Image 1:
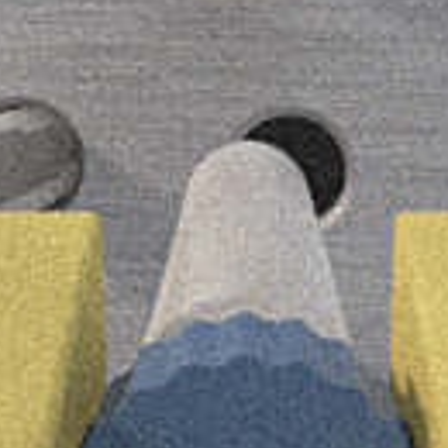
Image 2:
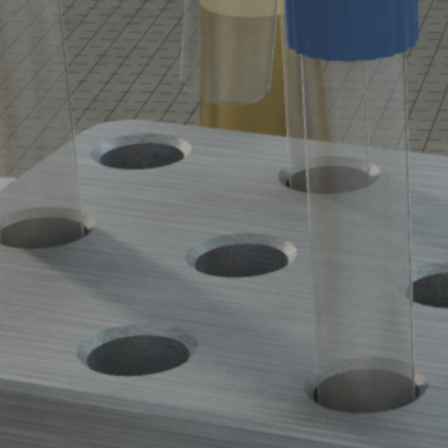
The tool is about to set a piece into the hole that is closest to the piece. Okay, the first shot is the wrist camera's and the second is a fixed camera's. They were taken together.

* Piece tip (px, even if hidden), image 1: (248, 201)
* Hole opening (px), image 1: (288, 173)
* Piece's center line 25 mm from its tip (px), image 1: (248, 238)
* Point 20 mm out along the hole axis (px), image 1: (266, 194)
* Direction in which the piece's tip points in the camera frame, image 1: [0.00, -0.09, 1.00]
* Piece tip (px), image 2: (224, 88)
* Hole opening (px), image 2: (241, 254)
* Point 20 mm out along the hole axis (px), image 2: (233, 135)
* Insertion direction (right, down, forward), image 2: [0.01, 0.87, 0.48]
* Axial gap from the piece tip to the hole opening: 0.0274 m
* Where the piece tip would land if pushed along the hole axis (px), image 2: (235, 253)
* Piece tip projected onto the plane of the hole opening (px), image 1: (280, 171)
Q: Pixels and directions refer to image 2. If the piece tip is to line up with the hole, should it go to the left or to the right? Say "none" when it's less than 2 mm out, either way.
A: none
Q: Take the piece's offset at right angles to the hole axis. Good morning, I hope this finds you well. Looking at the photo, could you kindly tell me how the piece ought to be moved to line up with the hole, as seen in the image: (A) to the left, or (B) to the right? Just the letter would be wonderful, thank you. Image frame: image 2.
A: B
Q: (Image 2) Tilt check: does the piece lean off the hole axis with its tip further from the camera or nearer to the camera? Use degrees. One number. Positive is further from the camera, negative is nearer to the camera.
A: 4
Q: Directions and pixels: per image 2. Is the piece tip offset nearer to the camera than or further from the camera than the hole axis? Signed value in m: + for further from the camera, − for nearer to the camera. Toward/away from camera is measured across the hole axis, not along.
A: 0.0006
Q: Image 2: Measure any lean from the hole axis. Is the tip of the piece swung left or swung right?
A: It's swung left.
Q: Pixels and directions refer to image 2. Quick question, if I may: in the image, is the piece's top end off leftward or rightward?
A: It is off 8° rightward.
